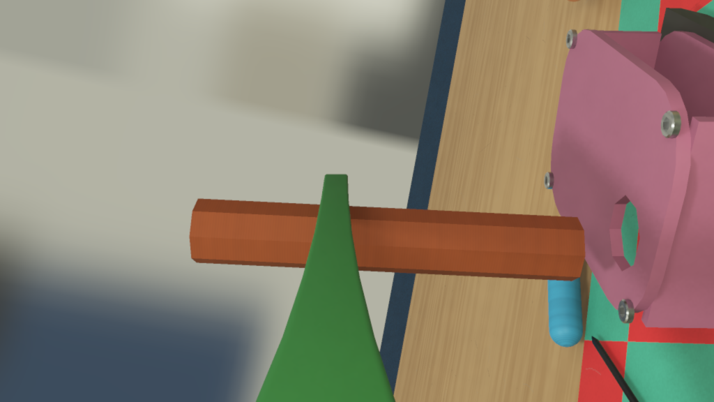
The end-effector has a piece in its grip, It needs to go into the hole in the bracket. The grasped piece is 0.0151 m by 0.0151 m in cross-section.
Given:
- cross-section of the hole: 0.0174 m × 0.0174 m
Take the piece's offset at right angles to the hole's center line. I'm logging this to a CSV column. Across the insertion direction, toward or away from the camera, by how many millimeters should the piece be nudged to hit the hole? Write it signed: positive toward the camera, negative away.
5

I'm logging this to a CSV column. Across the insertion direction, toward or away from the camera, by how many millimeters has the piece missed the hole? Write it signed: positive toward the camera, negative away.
-5

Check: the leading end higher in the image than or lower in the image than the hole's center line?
lower

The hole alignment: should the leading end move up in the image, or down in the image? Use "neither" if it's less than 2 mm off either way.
up

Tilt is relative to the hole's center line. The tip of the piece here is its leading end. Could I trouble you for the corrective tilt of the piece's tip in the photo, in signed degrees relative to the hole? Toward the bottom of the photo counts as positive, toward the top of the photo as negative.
-2°

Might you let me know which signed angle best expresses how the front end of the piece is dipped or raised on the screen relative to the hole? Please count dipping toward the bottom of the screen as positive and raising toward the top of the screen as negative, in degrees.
+2°

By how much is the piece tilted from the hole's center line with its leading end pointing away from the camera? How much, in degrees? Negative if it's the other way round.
0

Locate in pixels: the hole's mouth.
(623, 233)

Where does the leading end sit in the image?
(574, 249)

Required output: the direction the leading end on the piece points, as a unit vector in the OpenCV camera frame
[1.00, 0.05, 0.00]

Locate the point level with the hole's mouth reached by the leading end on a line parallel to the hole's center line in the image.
(616, 249)
